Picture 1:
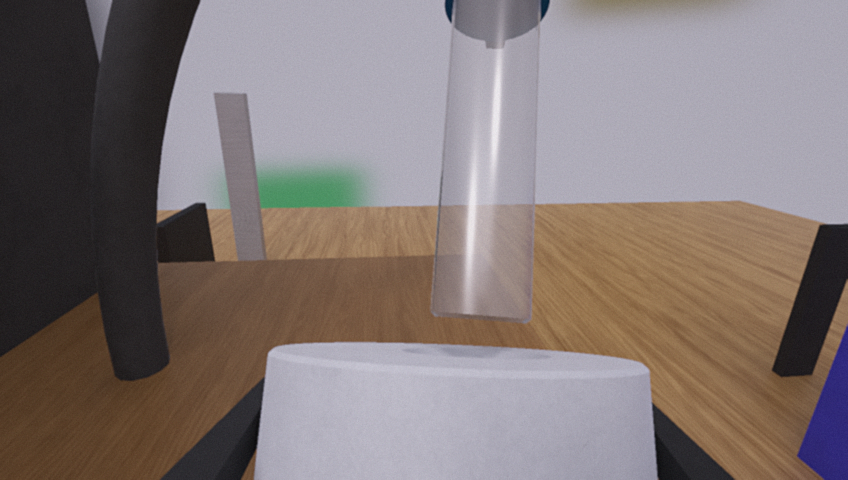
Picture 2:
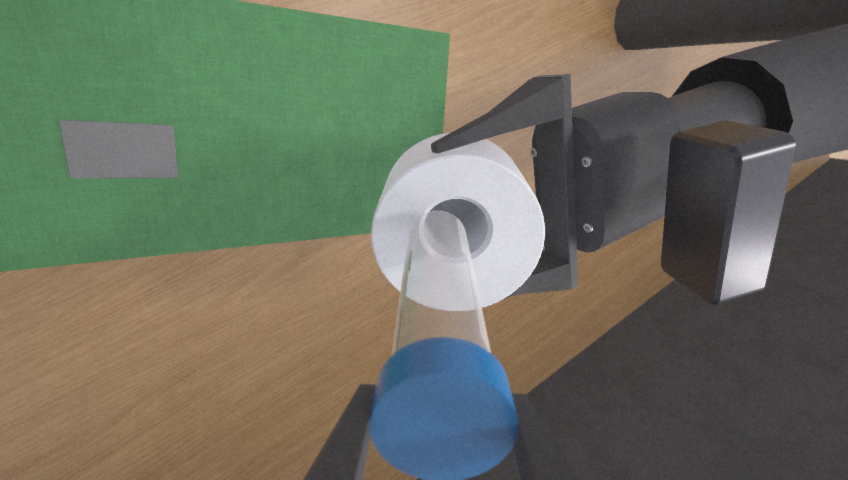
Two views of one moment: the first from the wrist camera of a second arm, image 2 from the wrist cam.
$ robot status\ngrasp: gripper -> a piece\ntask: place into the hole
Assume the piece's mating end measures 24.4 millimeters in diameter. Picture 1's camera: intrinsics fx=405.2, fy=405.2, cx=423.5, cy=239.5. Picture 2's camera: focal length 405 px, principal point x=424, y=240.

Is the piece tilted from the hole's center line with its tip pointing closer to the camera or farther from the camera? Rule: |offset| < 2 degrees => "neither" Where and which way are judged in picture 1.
neither

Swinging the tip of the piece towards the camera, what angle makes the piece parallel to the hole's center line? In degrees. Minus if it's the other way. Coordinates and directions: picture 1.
1

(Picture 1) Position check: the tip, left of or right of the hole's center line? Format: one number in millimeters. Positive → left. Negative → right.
-1.1

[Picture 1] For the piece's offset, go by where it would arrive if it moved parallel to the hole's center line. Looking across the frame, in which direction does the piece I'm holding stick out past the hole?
To the right.

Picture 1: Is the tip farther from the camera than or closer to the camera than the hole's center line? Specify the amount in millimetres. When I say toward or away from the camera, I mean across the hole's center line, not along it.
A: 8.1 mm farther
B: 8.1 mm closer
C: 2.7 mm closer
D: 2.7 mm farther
A

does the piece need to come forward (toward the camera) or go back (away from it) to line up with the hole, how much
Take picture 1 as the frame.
forward, 8.1 mm
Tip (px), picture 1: x=479, y=319
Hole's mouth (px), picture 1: x=474, y=352
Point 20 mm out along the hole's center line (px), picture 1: x=475, y=263
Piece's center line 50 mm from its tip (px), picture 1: x=489, y=129
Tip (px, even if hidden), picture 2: x=436, y=237
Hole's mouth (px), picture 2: x=455, y=231
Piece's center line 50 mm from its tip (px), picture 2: x=439, y=301
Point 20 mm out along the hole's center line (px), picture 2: x=457, y=252
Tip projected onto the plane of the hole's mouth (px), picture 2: x=437, y=229
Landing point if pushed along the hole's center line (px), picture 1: x=479, y=350

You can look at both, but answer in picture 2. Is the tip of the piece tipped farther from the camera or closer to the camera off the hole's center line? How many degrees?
Farther, 3 degrees

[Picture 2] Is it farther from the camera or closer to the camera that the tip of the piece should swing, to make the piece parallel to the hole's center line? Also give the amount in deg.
Closer, 3 degrees
